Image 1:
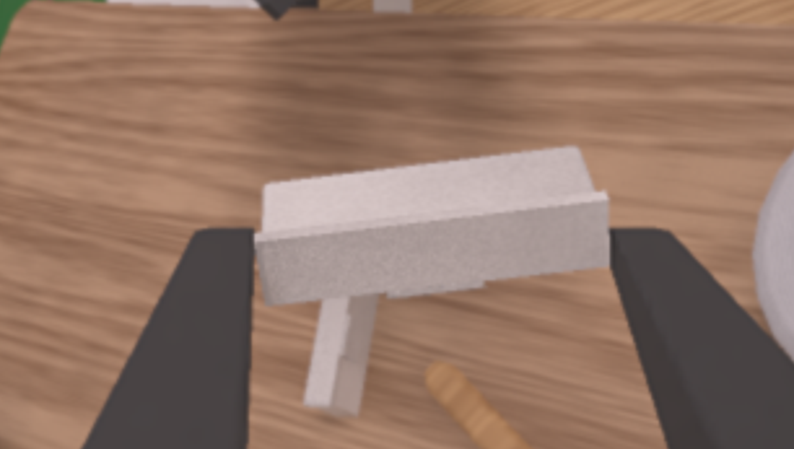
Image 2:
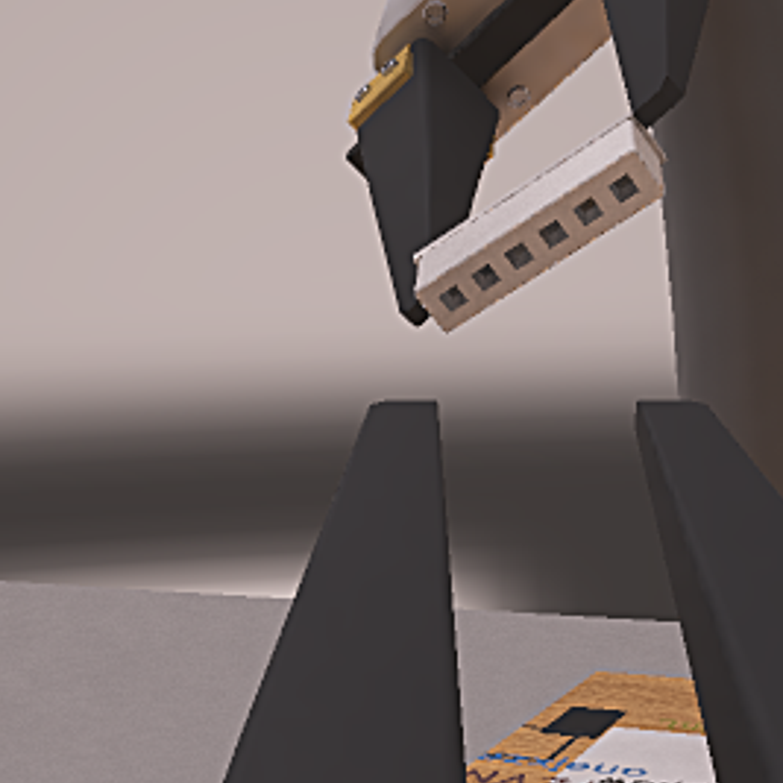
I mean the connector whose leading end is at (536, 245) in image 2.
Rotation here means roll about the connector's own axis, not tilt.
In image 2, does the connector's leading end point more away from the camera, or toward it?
Toward
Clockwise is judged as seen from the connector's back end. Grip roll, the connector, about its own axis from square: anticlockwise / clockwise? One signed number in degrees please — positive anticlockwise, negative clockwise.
8
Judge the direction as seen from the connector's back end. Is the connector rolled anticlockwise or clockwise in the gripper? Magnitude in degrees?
8 degrees anticlockwise
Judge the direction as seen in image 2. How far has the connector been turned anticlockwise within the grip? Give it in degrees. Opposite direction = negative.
-8
